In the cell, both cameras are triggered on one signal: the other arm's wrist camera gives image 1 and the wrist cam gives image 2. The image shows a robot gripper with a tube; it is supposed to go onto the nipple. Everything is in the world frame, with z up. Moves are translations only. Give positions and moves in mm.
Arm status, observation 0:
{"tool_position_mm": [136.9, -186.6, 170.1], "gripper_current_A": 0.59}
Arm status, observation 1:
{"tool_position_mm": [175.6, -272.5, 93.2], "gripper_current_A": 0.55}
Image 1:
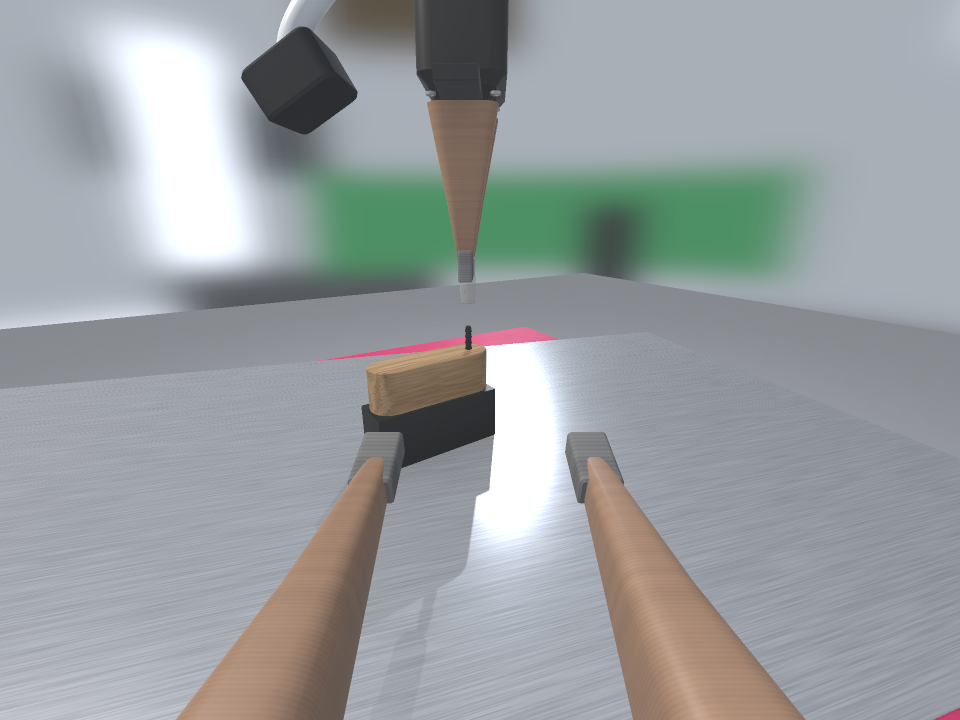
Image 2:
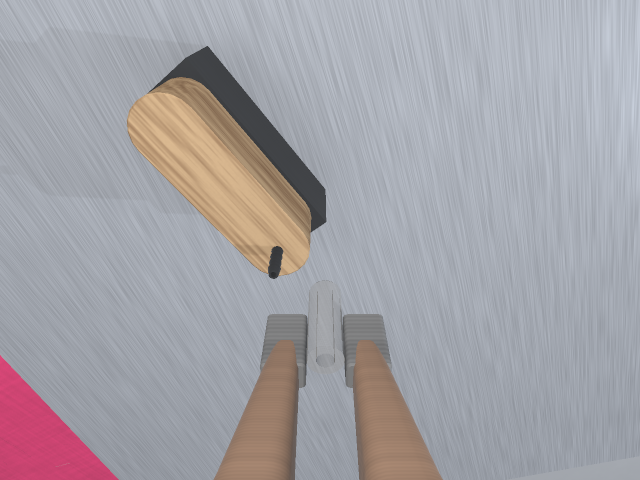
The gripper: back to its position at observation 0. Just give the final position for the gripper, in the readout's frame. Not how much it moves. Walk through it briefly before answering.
Now at [175.6, -272.5, 93.2]
Move by [-38.7, 85.9, 76.9]
x: 175.6 - 38.7 = 136.9
y: -272.5 + 85.9 = -186.6
z: 93.2 + 76.9 = 170.1
Answer: [136.9, -186.6, 170.1]

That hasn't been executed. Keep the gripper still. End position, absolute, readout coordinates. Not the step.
[175.6, -272.5, 93.2]
